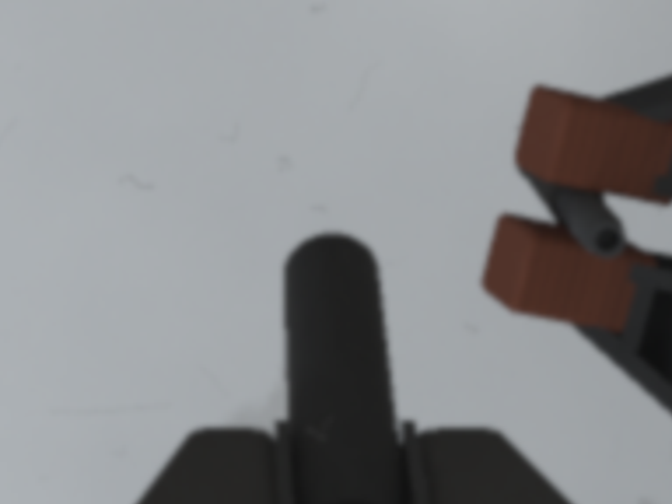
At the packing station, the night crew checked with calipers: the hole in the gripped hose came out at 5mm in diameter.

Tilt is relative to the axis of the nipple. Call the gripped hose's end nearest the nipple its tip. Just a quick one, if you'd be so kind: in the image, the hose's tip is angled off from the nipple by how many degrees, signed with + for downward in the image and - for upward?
-20.4°
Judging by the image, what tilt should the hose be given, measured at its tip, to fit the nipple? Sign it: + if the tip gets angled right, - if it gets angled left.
3.2°
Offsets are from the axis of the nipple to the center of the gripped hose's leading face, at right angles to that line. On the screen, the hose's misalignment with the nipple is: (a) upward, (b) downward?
(a) upward
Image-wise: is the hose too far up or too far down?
Too far up
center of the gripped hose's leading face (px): [331, 273]
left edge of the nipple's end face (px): [588, 239]
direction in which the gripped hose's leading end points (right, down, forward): [0.00, -0.55, 0.84]
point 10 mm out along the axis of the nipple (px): [620, 255]
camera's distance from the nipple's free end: 19.4 cm
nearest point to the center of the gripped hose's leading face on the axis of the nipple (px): [645, 285]
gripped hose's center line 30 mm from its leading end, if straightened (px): [324, 342]
